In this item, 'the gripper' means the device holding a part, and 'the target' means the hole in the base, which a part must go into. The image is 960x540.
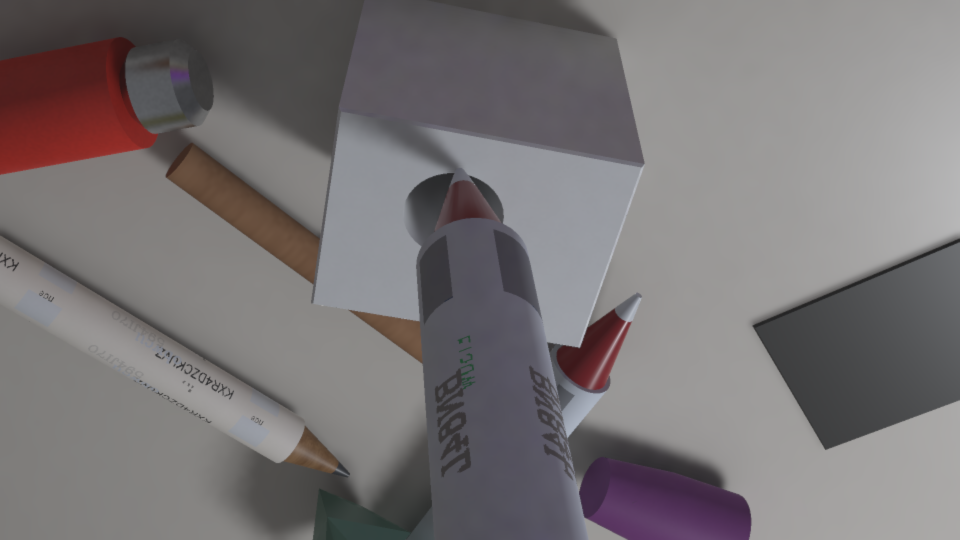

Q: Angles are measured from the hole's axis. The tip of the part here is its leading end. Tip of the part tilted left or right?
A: Left
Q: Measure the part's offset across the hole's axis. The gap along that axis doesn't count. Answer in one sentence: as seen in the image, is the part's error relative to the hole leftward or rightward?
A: Its error is rightward.
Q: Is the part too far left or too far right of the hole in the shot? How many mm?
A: Right, 1 mm
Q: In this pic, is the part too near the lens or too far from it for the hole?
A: Too near
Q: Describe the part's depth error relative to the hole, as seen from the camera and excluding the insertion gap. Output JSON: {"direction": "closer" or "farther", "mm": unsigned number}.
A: {"direction": "closer", "mm": 9}
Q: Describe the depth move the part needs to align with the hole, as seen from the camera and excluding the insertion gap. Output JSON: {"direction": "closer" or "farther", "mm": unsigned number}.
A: {"direction": "farther", "mm": 9}
